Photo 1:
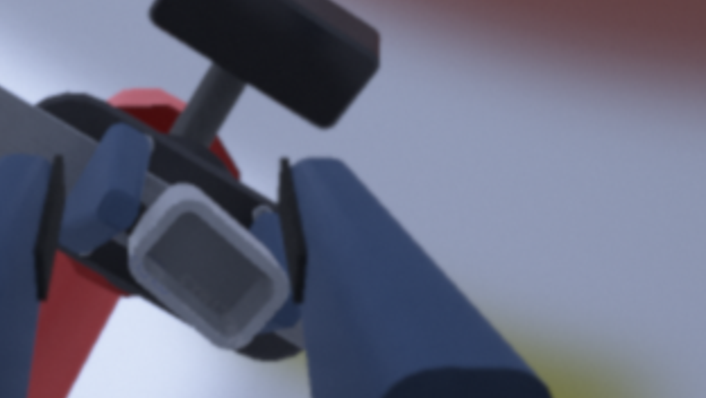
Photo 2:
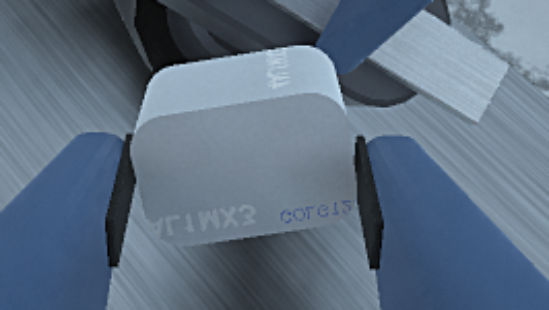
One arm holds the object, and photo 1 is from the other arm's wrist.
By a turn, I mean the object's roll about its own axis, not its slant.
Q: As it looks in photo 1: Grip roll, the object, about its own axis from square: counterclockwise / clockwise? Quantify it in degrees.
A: 10° clockwise
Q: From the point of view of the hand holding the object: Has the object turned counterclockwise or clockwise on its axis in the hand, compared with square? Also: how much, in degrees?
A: 10° counterclockwise
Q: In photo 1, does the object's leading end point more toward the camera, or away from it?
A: Toward
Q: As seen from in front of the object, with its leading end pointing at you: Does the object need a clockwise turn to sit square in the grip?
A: No
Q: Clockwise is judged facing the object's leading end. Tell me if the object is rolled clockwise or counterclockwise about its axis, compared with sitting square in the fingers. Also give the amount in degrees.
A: 10° clockwise
